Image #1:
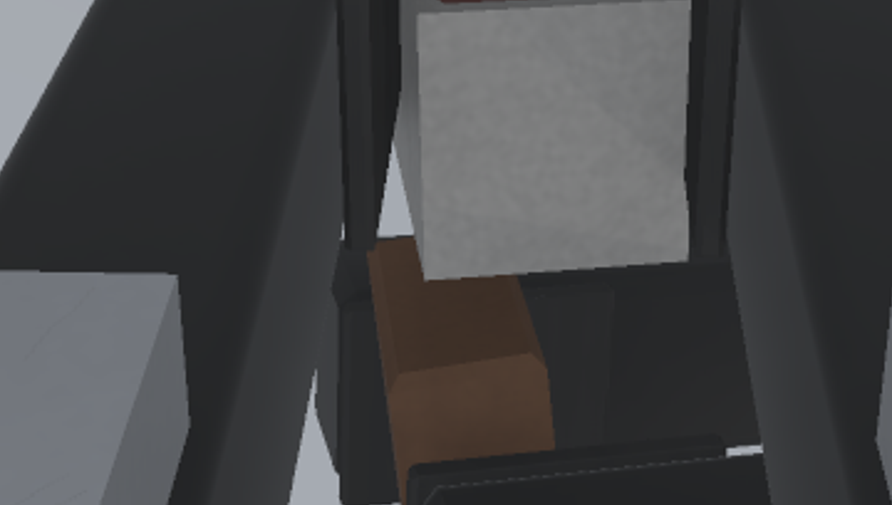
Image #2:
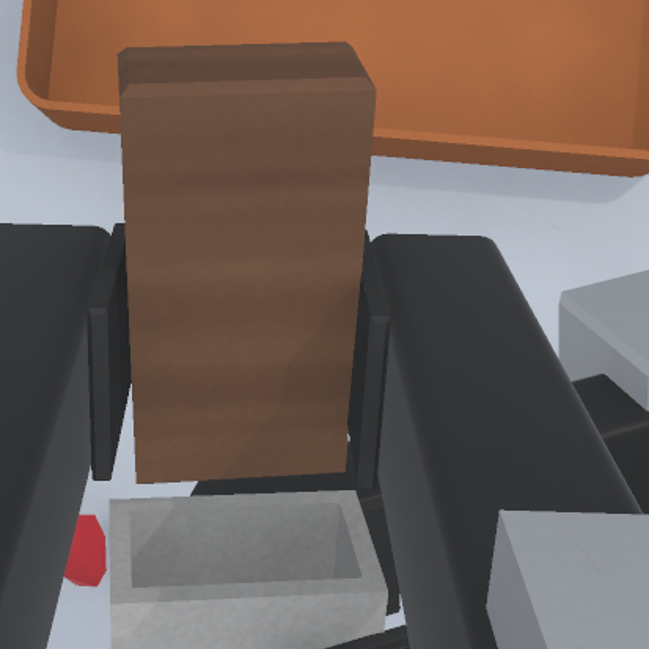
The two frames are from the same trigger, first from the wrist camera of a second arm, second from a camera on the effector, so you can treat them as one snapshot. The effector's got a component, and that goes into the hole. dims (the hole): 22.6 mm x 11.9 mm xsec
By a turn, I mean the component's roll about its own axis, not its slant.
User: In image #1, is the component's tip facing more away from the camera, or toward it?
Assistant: toward

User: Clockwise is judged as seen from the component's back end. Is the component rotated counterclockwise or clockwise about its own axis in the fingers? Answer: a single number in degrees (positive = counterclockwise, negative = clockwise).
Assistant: 7.0

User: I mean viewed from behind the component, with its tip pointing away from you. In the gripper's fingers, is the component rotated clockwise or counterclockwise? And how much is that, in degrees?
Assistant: 7.0 degrees counterclockwise
